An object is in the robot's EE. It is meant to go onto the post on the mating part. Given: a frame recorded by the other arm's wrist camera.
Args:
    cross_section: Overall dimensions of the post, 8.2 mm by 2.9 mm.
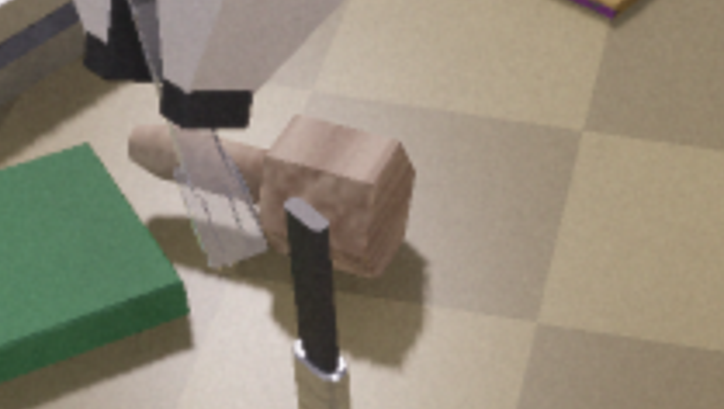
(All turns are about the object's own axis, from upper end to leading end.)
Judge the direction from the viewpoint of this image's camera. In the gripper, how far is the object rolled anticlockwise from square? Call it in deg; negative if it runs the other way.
-22
